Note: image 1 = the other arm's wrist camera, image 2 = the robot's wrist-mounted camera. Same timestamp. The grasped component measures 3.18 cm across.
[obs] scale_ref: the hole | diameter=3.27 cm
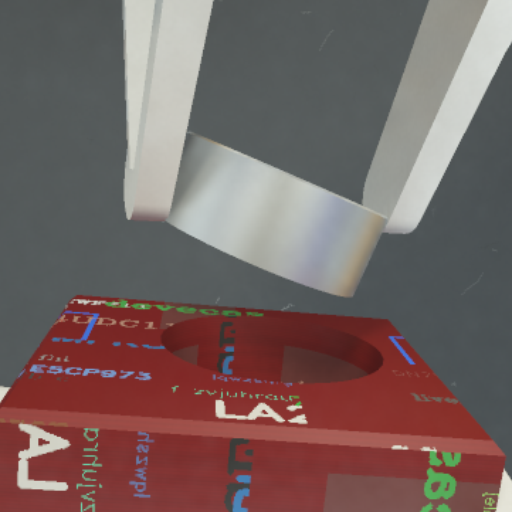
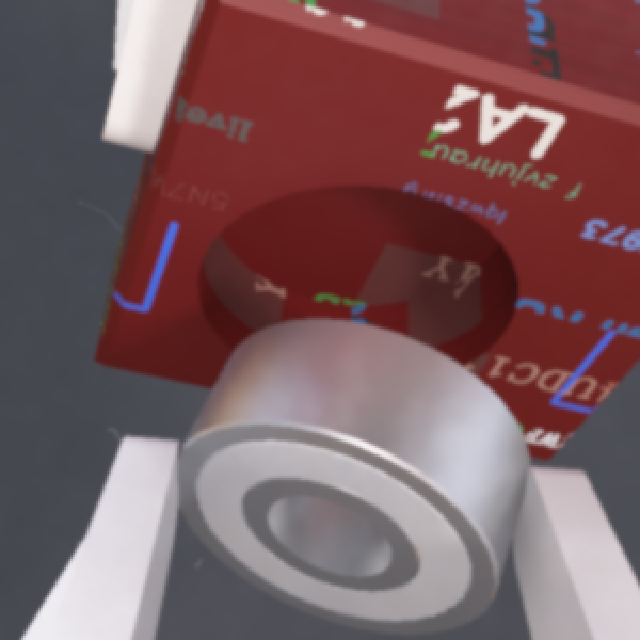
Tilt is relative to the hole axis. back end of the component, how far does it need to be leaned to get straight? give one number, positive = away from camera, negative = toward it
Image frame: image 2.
+4°

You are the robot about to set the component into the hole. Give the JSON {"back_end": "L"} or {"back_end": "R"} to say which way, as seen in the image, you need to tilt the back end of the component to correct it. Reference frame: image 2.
{"back_end": "R"}

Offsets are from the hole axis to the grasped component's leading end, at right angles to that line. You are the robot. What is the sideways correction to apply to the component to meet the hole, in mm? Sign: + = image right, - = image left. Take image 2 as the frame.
-2 mm

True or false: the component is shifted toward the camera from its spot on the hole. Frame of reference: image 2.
False

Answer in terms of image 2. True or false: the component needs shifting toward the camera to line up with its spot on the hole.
True
